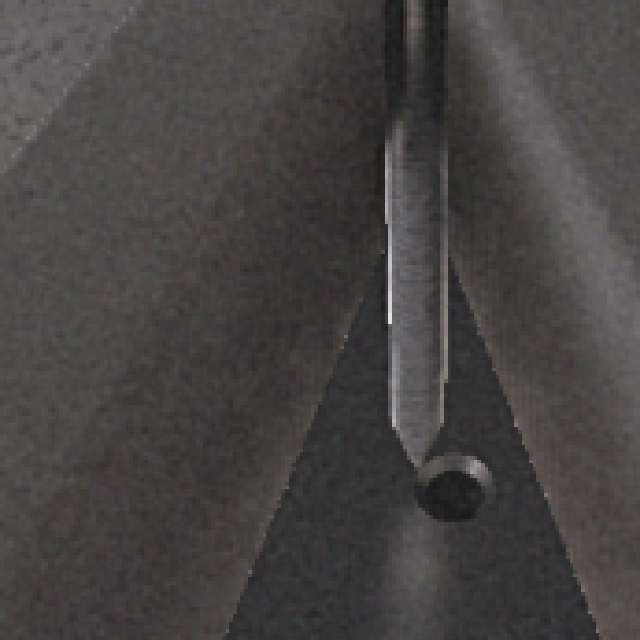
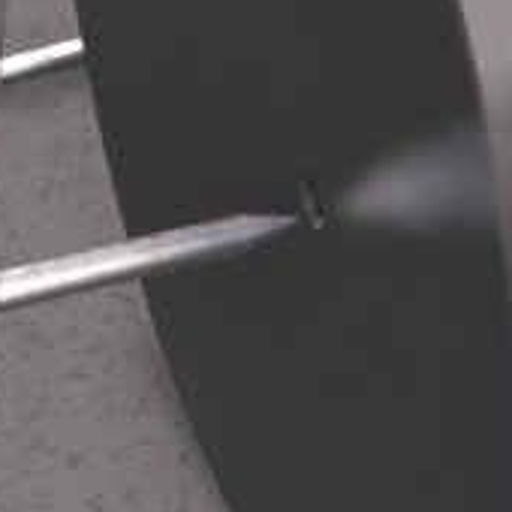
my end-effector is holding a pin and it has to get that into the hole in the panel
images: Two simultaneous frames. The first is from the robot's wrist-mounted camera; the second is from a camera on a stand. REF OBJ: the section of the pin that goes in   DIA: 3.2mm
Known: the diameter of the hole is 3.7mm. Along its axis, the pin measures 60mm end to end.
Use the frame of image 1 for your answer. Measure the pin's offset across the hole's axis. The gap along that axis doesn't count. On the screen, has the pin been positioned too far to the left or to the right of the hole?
It has been positioned too far to the left.
